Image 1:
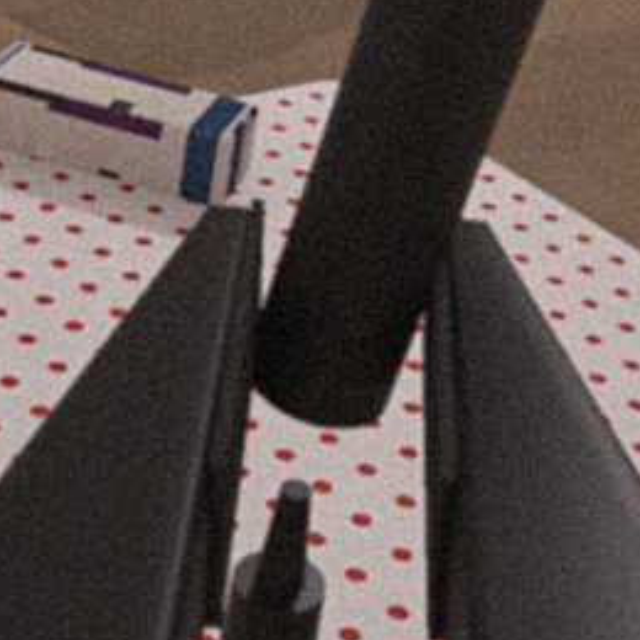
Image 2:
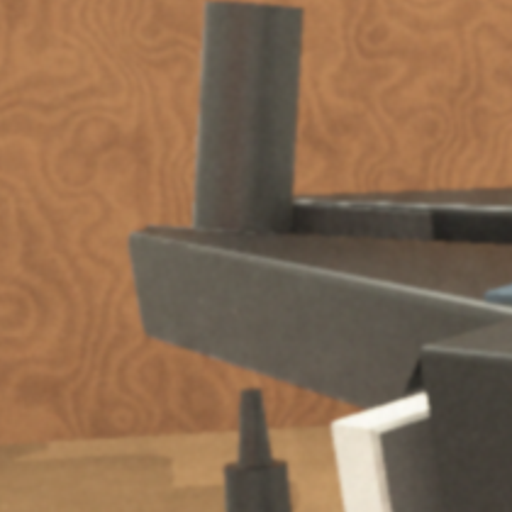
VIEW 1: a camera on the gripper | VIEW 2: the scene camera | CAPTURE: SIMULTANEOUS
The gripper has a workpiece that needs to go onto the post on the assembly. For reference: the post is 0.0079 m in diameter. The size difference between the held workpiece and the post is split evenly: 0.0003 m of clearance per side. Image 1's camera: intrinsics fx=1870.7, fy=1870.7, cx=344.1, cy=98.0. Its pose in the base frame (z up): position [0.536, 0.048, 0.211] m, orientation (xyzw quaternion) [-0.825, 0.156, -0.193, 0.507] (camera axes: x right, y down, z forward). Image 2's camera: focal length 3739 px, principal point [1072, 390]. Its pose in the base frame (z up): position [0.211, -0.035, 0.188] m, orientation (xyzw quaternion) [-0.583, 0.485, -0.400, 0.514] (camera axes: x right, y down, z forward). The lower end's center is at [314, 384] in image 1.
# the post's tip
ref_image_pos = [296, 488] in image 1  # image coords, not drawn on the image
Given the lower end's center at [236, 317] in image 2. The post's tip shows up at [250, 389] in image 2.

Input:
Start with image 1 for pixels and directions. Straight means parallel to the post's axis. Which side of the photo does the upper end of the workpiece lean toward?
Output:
The right.
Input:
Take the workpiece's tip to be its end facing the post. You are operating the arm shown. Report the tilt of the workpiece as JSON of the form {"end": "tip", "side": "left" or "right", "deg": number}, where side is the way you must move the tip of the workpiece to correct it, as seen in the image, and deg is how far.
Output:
{"end": "tip", "side": "right", "deg": 8}
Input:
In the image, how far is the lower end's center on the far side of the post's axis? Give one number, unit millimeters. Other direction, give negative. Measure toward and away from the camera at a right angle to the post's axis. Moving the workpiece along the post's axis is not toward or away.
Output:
2
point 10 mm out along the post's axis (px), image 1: [317, 374]
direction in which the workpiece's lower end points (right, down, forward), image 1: [-0.30, 0.86, 0.41]
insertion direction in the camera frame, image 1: [-0.16, 0.90, 0.41]
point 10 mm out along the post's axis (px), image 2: [244, 301]
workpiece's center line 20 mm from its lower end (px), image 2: [246, 139]
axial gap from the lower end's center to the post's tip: 8 mm
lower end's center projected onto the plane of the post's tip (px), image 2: [241, 388]
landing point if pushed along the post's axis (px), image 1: [297, 474]
